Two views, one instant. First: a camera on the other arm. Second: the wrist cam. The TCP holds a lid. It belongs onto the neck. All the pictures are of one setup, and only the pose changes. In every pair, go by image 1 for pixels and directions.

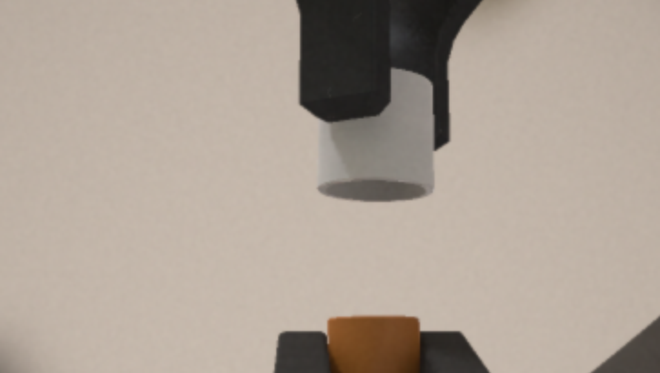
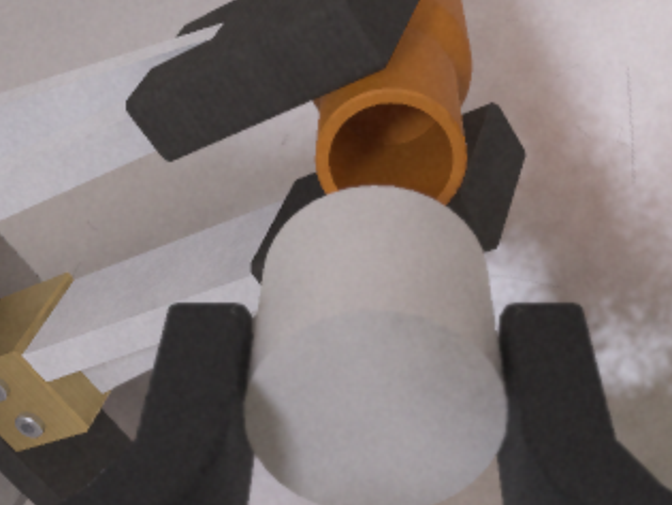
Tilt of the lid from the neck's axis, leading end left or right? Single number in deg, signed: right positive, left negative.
-1
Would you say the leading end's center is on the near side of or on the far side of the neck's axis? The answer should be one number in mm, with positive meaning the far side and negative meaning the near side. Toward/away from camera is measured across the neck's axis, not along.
-2
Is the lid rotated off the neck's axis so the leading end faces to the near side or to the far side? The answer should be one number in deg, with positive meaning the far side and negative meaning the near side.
1
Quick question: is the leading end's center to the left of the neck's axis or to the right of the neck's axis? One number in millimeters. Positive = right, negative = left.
1
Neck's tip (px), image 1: [373, 318]
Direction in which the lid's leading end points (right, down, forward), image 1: [-0.01, 1.00, 0.01]
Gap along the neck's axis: 22 mm

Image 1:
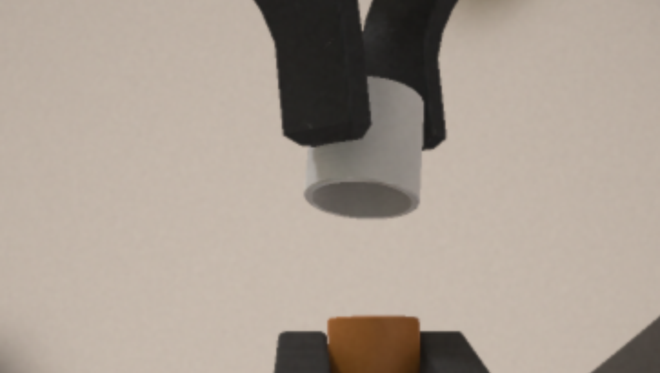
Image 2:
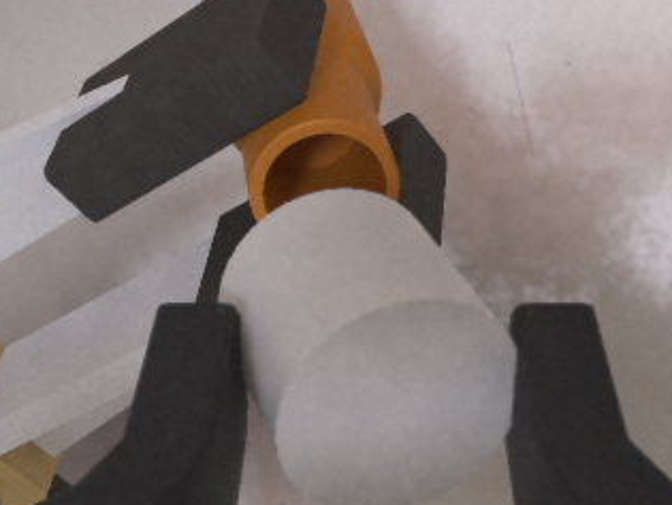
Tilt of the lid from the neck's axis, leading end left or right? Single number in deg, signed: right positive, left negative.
-4
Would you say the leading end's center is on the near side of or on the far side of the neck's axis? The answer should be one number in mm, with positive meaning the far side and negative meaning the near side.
-2
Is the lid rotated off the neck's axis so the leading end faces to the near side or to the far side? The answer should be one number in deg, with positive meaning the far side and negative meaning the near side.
-9
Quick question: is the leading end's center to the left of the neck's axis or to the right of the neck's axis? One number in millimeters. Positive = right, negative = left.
-2
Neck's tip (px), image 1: [373, 318]
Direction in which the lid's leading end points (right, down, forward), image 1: [-0.08, 0.99, -0.15]
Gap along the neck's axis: 20 mm

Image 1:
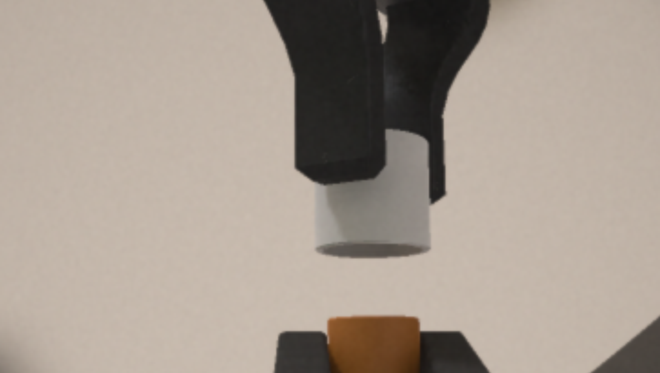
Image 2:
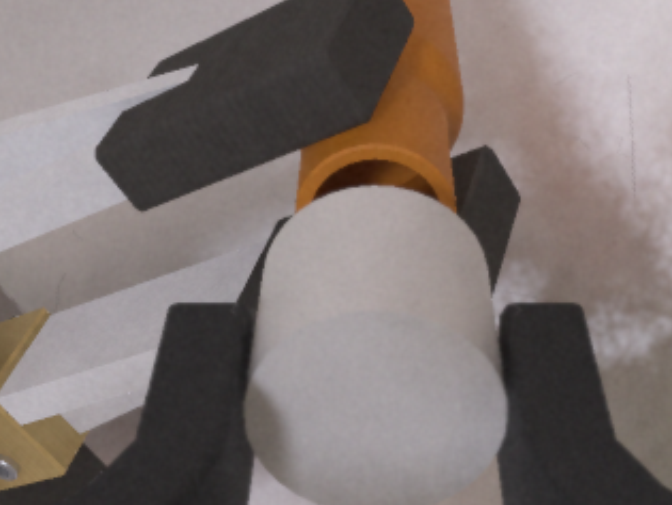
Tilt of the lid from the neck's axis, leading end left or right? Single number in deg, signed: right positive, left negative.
0
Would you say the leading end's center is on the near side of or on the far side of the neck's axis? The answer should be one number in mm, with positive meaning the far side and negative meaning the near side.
0
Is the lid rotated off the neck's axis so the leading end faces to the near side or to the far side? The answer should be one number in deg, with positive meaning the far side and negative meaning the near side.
0
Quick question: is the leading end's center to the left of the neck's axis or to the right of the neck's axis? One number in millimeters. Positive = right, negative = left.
0
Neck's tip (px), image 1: [373, 318]
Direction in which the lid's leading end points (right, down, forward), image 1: [0.01, 1.00, 0.00]
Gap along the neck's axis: 12 mm

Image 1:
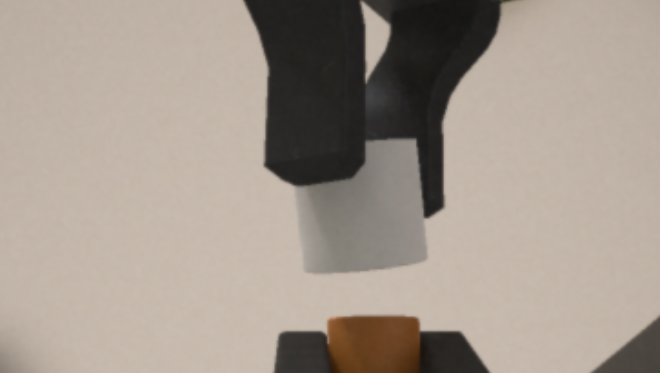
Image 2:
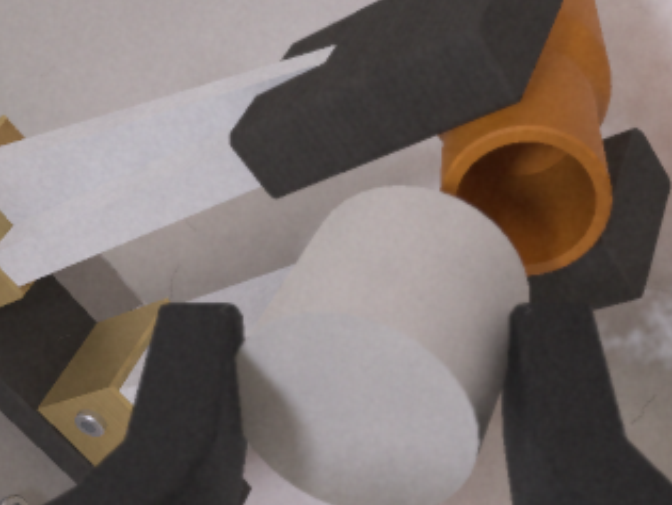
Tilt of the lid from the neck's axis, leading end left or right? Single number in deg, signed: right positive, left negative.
5
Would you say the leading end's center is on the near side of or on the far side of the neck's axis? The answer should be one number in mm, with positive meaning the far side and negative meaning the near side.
-10
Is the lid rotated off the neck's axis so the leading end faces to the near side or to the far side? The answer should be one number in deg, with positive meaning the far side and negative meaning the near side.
13
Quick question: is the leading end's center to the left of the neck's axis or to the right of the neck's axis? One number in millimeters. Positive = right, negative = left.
-1
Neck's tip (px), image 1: [373, 318]
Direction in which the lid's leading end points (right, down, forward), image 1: [0.11, 0.97, 0.21]
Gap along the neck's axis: 8 mm

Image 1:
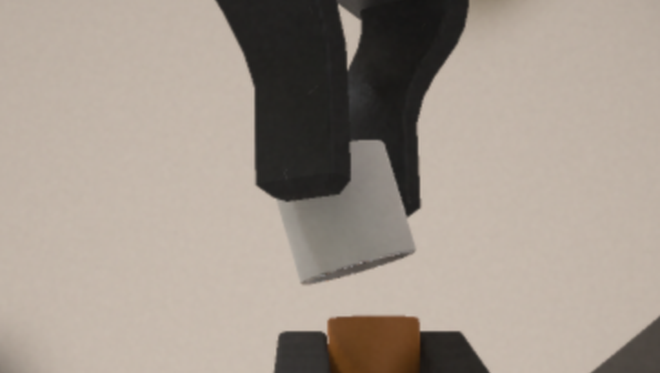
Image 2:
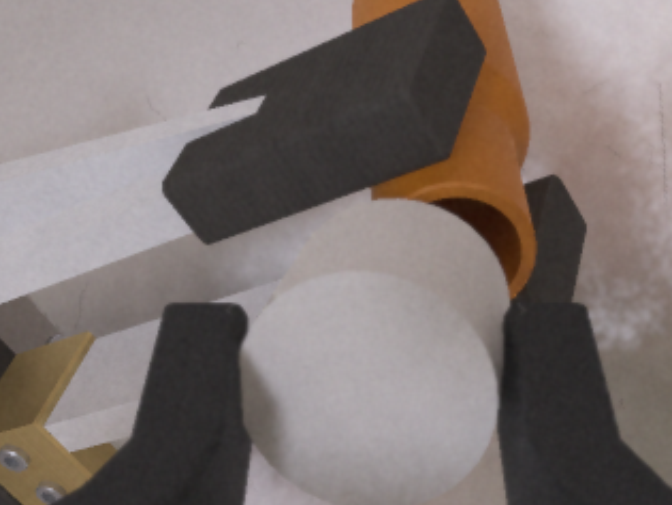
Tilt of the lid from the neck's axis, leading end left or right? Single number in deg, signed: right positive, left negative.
16
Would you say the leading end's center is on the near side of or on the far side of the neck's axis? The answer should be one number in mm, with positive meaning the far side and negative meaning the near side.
-5
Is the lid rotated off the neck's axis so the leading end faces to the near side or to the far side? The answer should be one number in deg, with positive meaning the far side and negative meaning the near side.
3
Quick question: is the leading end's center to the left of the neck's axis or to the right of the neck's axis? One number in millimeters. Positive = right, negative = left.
-2
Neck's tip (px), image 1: [373, 318]
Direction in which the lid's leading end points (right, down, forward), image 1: [0.28, 0.96, 0.02]
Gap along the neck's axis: 8 mm
